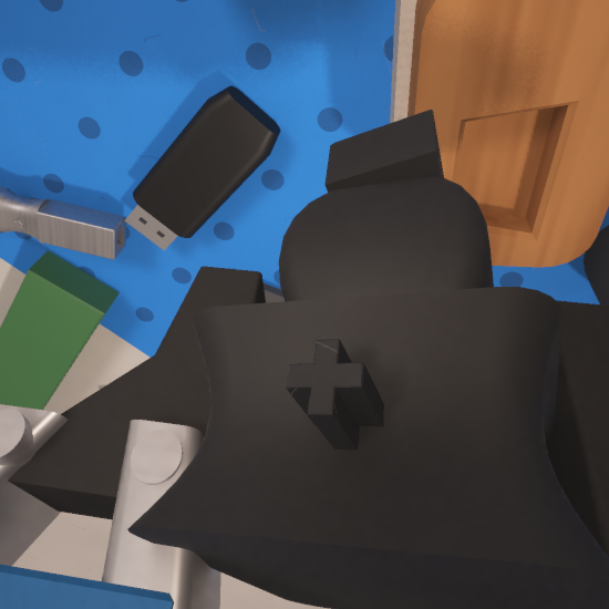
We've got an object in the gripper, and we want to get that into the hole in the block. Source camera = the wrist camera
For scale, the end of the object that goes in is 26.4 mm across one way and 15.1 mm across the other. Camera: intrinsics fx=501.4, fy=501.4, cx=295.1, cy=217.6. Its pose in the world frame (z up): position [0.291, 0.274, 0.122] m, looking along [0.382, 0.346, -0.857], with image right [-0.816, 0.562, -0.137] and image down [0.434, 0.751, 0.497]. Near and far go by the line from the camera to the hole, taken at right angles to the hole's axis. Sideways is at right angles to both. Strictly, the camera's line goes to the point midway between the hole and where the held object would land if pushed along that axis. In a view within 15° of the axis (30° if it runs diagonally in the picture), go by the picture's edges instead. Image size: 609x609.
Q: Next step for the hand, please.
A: Swing the object's back end 4° to the right and 10° toward the viewer, pivoting on its leading end. Turn it 14° clockwise, as seen from its back end. Move the object 17 mm to the right and 12 mm away from the viewer. Then slide it straight in.
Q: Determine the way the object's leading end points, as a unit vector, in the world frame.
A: [-0.18, -0.25, -0.95]
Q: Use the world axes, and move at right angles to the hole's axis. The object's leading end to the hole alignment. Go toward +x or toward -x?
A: -x
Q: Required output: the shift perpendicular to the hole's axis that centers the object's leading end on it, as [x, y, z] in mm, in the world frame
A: [-13.4, 16.3, -1.0]
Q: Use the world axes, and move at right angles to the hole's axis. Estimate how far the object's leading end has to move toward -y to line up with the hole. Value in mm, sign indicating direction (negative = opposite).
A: -16
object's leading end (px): [394, 181]
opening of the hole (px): [503, 177]
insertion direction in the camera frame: [0.13, -0.61, 0.78]
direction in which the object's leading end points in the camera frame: [0.13, -0.74, 0.66]
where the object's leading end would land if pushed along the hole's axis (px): [392, 142]
